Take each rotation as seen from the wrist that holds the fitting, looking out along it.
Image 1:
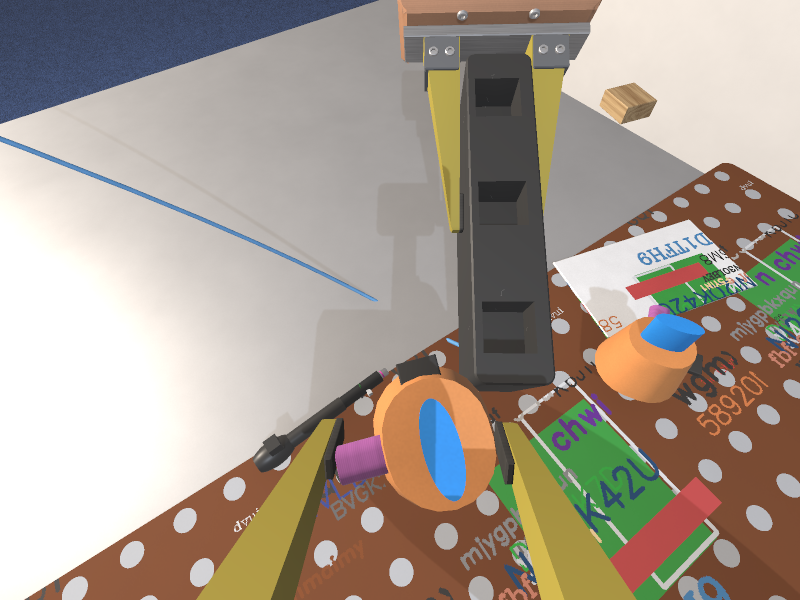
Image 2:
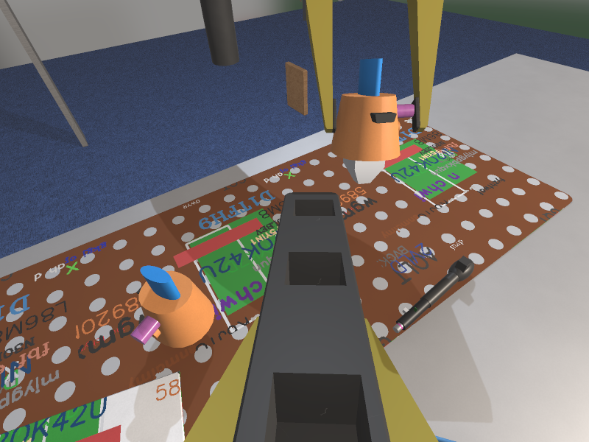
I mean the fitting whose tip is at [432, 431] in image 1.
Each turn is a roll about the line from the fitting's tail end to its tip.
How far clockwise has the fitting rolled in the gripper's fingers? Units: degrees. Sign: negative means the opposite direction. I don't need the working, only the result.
-15.7
